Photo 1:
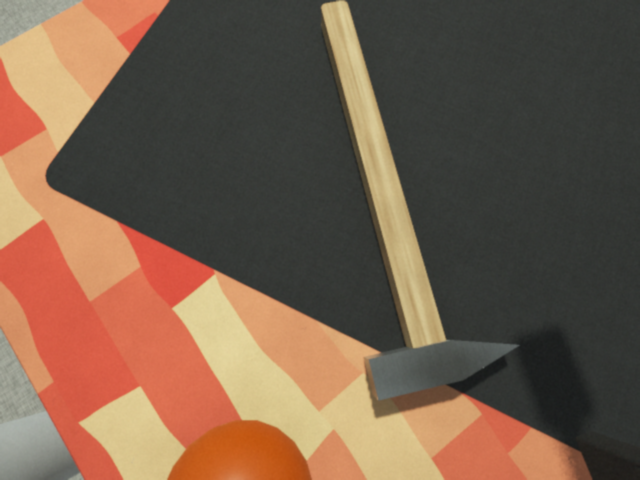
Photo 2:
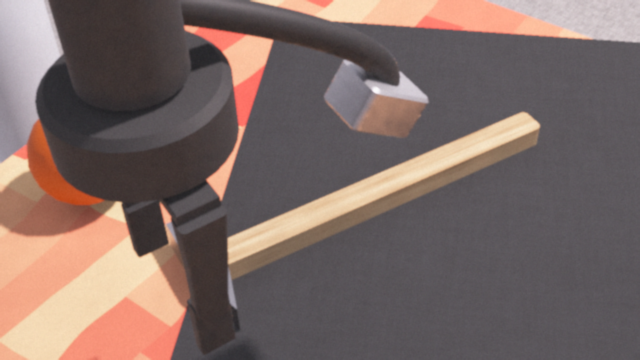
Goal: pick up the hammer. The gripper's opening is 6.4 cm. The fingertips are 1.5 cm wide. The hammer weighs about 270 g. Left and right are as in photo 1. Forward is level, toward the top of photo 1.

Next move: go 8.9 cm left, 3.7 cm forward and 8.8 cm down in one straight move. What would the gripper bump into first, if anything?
The hammer
